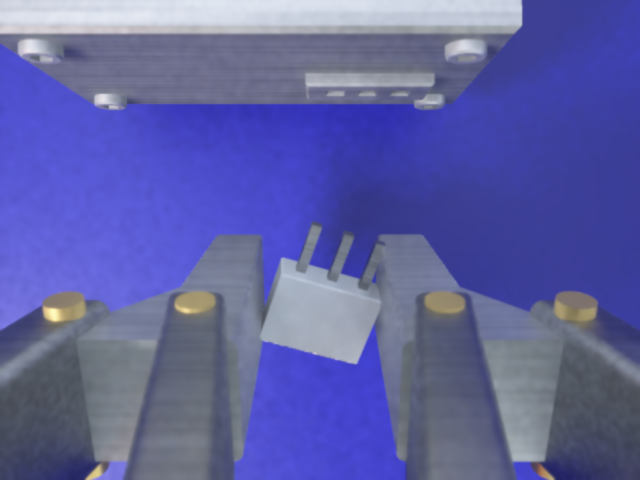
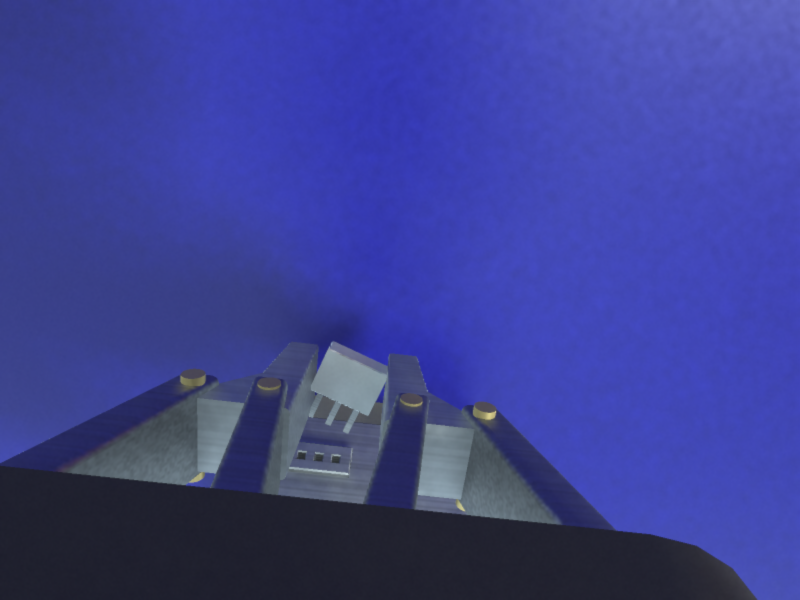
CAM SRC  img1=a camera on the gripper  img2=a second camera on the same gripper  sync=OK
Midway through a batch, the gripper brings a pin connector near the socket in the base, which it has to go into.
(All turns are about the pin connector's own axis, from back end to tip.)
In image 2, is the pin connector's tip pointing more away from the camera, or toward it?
away
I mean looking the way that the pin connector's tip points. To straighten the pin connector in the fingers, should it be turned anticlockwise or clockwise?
anticlockwise
